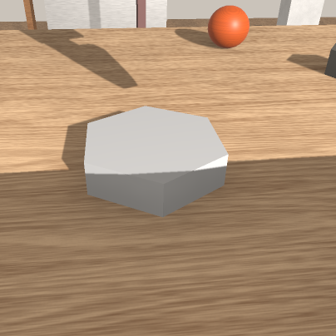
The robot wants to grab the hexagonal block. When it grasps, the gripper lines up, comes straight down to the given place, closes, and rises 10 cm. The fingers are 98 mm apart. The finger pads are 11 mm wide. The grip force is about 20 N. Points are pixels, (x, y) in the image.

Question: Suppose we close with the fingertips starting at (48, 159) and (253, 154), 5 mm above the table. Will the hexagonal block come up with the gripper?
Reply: Yes
